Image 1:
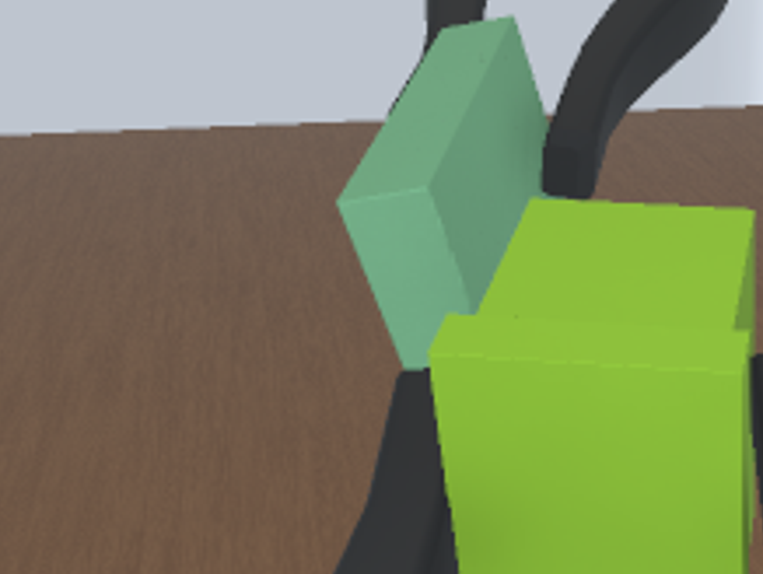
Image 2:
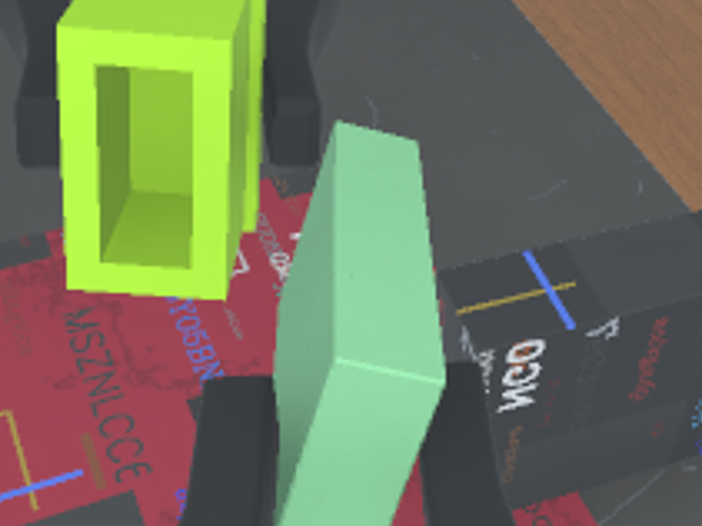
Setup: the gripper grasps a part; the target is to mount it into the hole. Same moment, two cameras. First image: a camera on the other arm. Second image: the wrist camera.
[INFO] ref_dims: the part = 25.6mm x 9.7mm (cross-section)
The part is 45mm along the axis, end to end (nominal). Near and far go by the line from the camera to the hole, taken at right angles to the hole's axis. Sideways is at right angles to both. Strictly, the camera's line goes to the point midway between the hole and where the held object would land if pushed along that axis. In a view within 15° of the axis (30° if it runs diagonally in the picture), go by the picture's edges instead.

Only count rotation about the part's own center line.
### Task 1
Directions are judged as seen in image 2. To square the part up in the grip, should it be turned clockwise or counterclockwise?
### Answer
Counterclockwise
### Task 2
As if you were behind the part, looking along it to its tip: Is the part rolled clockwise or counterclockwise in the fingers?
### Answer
Clockwise
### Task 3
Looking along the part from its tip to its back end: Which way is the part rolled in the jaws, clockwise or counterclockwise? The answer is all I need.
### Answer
Counterclockwise
